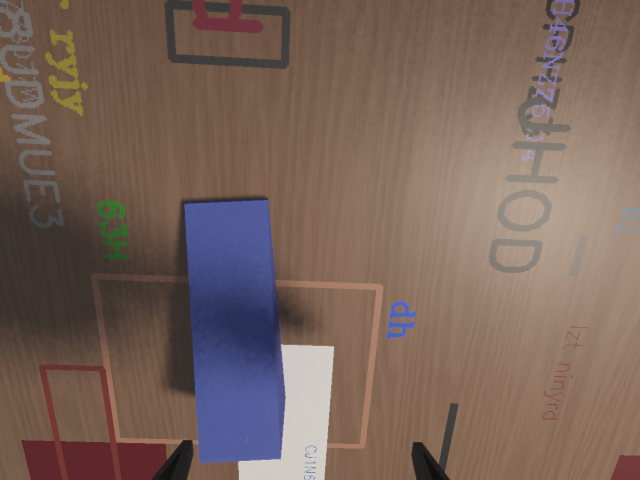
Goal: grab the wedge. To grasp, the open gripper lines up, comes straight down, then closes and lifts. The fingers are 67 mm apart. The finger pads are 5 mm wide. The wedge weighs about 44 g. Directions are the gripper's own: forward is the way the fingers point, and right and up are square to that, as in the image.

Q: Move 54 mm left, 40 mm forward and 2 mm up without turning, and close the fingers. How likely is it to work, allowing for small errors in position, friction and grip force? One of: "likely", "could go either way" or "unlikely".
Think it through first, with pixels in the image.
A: Open fingertips: [75, 359] and [251, 361]
Their height above the table: 12 mm
Way in: a finger hits the wedge at [254, 390].
Answer: unlikely

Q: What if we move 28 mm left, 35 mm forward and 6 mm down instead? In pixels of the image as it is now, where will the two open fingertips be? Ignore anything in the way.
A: [142, 386] and [318, 388]
